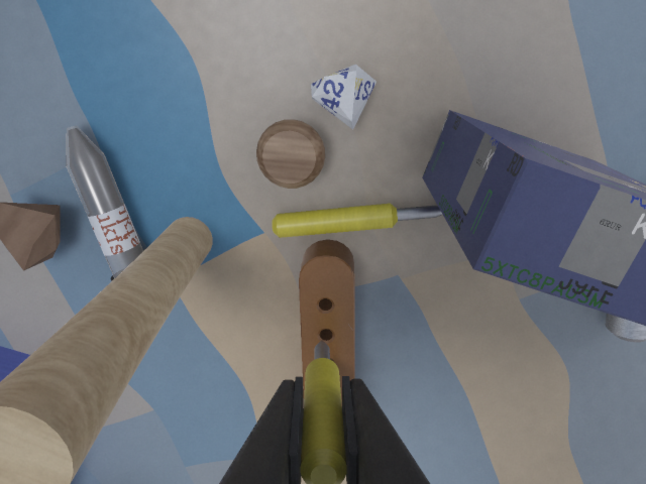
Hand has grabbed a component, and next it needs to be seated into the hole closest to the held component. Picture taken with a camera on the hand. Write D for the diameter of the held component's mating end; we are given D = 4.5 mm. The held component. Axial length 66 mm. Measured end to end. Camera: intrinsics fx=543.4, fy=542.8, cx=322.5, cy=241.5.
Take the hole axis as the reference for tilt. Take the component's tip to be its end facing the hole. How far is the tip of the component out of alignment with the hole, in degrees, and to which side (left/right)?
2 degrees, left
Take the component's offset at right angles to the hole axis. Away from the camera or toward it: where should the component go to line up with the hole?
Away from it
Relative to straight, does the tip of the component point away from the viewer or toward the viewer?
away
